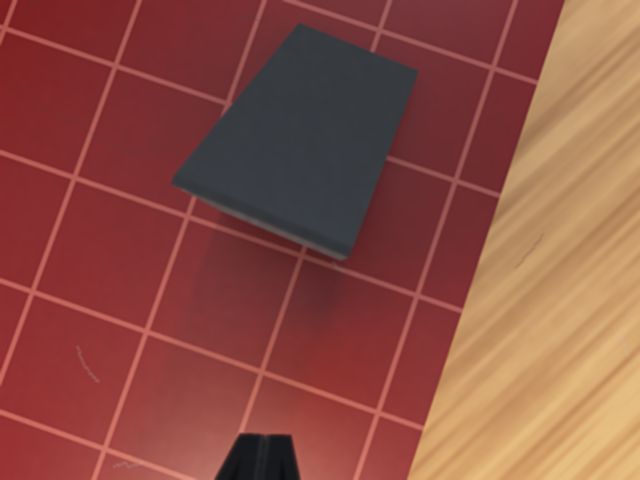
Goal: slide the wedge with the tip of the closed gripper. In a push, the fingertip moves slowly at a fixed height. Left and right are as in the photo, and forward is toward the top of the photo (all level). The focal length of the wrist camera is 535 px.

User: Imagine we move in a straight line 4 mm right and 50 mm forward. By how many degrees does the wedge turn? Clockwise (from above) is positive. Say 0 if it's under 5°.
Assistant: 0

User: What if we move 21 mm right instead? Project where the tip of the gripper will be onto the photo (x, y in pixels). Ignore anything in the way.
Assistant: (374, 466)

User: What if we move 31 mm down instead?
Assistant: (279, 419)
